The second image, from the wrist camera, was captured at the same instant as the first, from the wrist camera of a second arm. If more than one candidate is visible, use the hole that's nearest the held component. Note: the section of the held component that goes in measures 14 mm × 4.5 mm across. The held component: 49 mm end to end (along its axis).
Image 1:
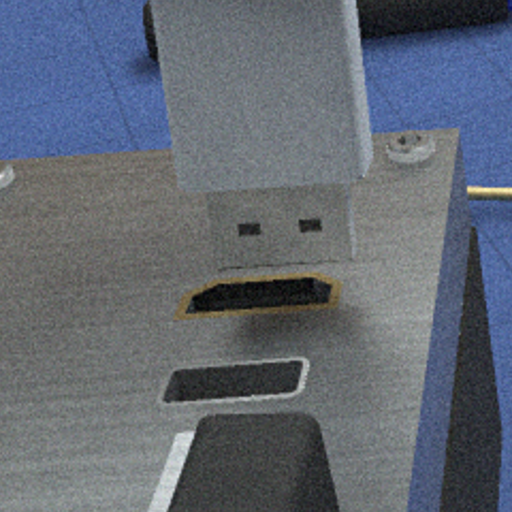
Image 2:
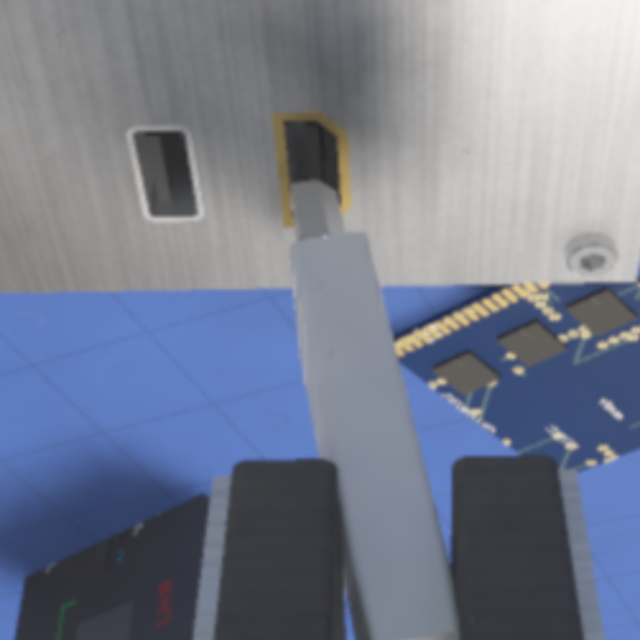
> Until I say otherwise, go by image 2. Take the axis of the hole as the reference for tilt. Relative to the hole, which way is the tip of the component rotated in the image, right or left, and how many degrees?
Left, 11 degrees

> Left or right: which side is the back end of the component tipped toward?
Right

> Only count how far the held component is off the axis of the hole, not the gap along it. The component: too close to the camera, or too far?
Too far

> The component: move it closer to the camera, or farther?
Closer

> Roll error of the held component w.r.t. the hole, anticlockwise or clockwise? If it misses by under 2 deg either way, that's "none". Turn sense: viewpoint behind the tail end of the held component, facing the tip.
none
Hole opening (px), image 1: (261, 294)
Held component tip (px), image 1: (289, 258)
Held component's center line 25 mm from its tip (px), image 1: (258, 25)
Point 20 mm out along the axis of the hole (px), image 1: (227, 127)
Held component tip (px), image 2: (316, 226)
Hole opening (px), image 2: (313, 171)
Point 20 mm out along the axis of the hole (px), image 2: (309, 329)
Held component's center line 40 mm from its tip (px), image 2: (395, 584)
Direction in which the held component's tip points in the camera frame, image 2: [-0.19, -0.72, 0.66]
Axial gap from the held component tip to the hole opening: 4.2 mm
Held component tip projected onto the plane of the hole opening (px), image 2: (316, 195)
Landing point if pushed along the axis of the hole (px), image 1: (295, 291)

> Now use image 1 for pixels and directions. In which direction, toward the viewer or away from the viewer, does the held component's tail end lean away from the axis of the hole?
Away

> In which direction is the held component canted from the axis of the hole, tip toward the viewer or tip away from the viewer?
Toward
